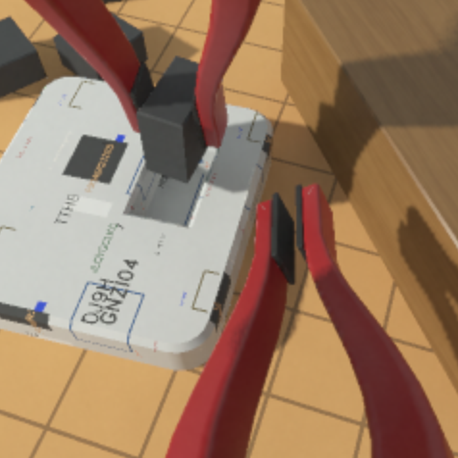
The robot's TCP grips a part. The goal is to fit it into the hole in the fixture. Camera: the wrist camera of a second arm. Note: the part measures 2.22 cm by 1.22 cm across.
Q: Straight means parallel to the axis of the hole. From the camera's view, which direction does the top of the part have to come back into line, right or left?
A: Left
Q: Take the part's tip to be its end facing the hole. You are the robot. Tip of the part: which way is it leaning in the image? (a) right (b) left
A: b
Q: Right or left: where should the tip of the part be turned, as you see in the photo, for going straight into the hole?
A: right
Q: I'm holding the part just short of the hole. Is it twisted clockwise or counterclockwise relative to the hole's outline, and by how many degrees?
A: Clockwise, 8 degrees.
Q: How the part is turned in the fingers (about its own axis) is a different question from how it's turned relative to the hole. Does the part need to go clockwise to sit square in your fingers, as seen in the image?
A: No
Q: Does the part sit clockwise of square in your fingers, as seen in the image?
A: Yes
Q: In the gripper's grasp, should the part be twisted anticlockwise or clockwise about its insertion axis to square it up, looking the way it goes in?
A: Anticlockwise
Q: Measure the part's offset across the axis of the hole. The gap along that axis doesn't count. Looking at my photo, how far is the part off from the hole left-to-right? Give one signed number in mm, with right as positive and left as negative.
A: +4.5 mm
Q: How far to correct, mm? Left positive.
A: 4.5 mm
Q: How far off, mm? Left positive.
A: -4.5 mm
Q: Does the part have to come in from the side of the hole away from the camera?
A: Yes
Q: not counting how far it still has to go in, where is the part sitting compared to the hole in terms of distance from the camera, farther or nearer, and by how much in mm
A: farther, 4.2 mm
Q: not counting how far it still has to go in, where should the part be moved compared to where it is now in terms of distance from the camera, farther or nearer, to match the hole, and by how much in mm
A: nearer, 4.2 mm
